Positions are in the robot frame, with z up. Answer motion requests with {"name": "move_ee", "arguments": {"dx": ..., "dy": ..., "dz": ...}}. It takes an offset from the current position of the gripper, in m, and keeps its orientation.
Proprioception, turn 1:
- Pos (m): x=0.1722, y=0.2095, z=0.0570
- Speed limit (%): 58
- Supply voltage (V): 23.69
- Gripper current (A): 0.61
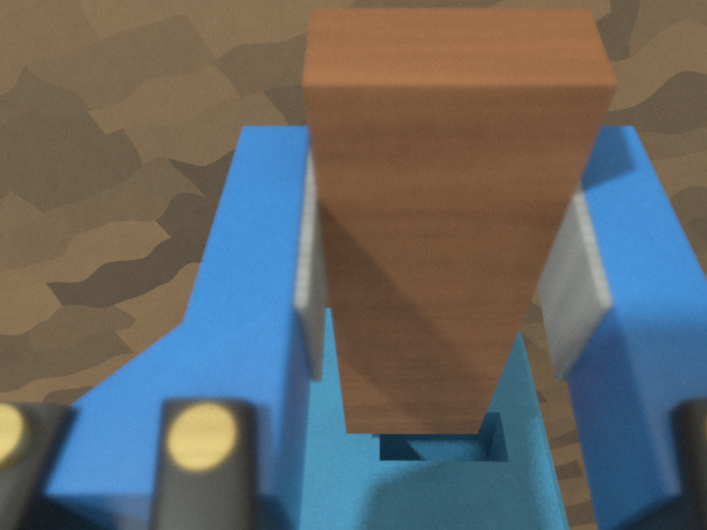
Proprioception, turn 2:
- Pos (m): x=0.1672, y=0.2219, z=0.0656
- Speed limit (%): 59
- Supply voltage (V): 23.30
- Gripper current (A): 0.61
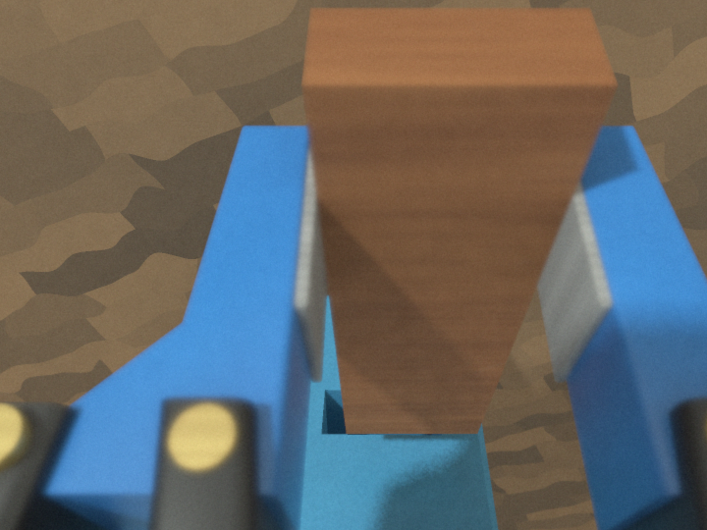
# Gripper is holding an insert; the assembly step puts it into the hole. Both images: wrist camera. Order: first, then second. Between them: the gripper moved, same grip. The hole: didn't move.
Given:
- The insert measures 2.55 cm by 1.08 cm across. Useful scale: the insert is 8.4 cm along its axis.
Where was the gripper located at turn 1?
x=0.1722, y=0.2095, z=0.0570

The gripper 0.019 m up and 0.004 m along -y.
{"name": "move_ee", "arguments": {"dx": 0.0000, "dy": -0.0040, "dz": 0.0190}}
